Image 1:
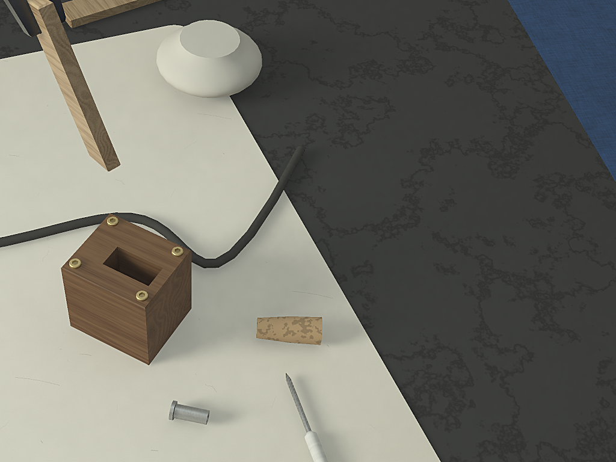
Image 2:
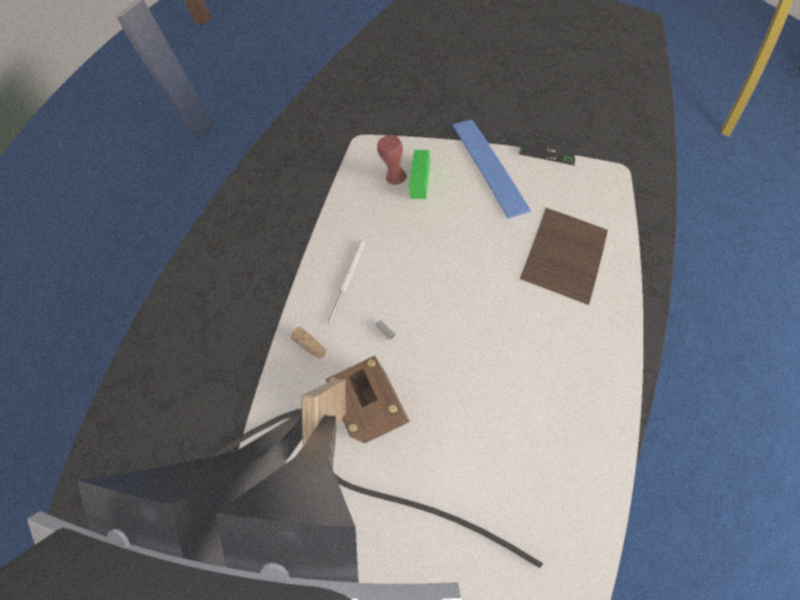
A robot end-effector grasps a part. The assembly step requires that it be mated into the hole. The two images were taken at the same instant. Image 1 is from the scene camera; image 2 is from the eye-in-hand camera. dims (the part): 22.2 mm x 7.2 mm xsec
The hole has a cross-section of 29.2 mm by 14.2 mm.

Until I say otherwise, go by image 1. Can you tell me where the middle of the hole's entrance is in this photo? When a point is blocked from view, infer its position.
[132, 266]

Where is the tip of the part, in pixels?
[105, 161]

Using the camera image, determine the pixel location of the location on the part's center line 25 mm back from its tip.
[87, 119]

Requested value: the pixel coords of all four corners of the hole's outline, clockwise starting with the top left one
[117, 246], [163, 268], [148, 286], [102, 263]

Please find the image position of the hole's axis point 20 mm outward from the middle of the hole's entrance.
[131, 242]

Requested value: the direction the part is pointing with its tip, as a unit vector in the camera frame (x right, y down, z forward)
[0.22, 0.76, 0.61]

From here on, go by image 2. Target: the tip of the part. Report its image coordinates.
[340, 396]

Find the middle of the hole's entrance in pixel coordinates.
[362, 387]

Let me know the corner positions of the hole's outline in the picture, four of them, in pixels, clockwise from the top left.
[347, 376], [363, 368], [377, 400], [361, 407]

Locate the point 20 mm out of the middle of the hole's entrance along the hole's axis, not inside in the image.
[356, 381]

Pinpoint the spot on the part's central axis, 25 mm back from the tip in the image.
[333, 401]

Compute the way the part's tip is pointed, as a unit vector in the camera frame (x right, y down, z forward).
[0.00, 0.11, 0.99]

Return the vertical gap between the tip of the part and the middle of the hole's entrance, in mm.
63.0

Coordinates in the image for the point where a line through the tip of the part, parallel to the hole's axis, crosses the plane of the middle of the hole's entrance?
[361, 412]

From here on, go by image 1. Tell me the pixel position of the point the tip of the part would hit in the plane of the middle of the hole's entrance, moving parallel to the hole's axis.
[113, 241]

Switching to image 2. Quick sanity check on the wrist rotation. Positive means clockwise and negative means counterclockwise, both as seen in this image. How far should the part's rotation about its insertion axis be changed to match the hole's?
-27°

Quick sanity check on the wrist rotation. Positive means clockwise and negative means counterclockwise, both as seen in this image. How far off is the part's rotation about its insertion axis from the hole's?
27°

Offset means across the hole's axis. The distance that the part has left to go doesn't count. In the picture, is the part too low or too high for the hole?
It's too low in the picture.

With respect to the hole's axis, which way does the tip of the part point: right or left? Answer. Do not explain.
left

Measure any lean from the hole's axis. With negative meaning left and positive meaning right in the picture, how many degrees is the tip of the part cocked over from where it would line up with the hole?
-7°

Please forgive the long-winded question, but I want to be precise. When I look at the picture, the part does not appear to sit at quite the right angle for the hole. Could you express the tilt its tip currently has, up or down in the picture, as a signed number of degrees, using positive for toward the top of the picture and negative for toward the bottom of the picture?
+19°
